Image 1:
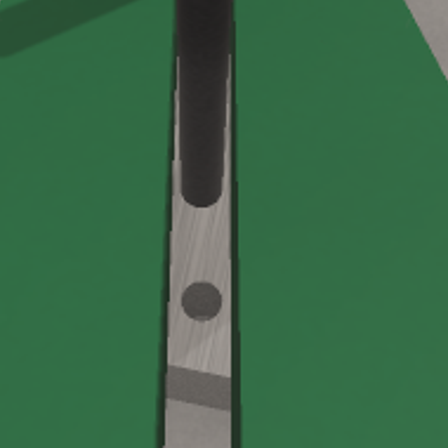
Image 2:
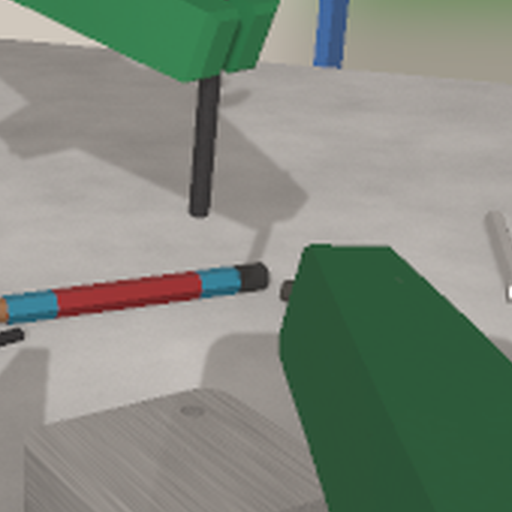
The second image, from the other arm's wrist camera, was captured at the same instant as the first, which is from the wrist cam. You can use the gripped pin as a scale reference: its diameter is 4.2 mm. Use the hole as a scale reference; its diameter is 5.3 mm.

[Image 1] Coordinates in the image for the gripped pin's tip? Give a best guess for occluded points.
(201, 190)

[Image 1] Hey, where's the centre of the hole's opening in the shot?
(201, 301)

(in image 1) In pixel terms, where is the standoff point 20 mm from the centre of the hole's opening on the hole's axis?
(200, 252)

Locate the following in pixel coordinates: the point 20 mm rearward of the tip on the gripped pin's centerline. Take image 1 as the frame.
(202, 101)

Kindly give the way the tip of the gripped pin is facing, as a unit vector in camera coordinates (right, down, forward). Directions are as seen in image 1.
[-0.02, 0.52, 0.85]

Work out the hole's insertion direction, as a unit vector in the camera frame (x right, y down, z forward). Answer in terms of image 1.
[-0.01, 0.49, 0.87]

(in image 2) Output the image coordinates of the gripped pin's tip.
(198, 215)

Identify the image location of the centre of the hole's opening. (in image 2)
(192, 410)

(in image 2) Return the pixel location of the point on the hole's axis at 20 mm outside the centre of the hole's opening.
(198, 327)

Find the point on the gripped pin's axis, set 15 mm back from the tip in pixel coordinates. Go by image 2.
(204, 144)

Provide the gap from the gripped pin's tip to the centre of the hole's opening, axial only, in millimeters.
44 mm

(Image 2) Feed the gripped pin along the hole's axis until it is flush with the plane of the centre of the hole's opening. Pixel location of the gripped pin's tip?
(186, 408)

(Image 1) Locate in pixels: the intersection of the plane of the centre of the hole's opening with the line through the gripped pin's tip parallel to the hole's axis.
(204, 312)

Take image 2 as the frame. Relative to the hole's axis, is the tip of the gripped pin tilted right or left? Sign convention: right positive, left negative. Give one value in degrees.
-1

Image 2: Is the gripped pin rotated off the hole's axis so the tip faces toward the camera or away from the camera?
Away

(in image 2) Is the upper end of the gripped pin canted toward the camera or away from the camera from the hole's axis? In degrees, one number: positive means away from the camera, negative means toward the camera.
-2

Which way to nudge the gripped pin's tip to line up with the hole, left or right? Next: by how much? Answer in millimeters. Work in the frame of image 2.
Right, 1 mm

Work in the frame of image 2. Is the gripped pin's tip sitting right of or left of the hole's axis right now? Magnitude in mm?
Left, 1 mm

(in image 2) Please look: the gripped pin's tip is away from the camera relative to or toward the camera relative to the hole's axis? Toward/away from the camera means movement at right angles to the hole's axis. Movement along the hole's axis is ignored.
Away
